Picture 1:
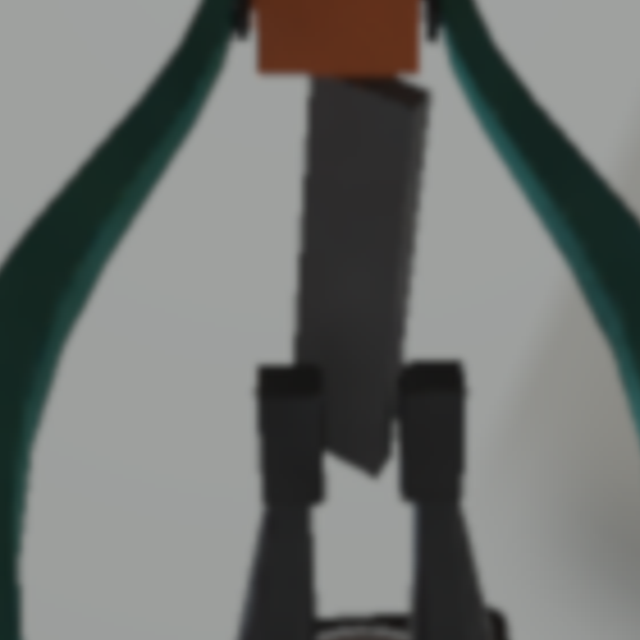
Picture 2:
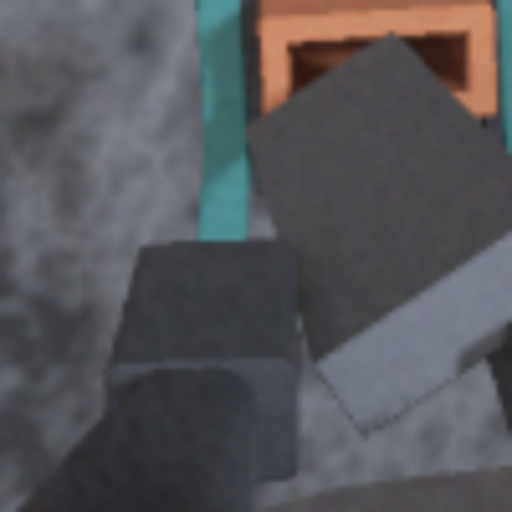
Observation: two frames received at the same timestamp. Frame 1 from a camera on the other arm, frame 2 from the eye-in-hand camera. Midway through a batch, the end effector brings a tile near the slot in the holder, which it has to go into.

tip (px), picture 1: (370, 78)
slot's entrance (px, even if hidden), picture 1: (337, 57)
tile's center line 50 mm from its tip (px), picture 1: (349, 325)
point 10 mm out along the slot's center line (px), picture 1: (337, 114)
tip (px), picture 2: (333, 101)
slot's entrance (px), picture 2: (379, 67)
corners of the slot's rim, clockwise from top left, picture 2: (287, 43), (467, 32), (470, 91), (291, 103)
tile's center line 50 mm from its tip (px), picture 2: (398, 214)
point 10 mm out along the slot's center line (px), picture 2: (386, 93)
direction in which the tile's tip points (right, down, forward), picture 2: [-0.08, -0.09, 0.99]
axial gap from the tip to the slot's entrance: 0.0020 m
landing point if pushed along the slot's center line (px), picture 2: (332, 96)
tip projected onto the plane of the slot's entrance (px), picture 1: (370, 66)
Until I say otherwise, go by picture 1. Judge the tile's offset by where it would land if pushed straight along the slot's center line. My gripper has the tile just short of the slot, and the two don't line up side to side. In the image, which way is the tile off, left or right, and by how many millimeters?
Right, 5.0 mm
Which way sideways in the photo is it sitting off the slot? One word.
right
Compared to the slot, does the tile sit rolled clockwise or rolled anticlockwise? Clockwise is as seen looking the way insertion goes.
anticlockwise
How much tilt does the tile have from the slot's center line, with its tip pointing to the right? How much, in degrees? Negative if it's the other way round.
+3
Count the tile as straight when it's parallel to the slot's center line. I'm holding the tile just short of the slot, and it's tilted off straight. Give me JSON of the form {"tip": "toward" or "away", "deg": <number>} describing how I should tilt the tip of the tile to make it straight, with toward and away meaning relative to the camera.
{"tip": "away", "deg": 6}
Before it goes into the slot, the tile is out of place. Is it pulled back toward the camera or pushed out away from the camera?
Pulled back
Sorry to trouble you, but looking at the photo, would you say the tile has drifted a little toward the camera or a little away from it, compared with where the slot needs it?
toward
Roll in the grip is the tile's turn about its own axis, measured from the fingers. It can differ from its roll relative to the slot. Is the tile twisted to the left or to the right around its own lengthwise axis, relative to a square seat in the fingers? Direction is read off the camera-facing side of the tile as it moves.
left
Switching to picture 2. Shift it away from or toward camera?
Toward
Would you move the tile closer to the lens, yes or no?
Yes
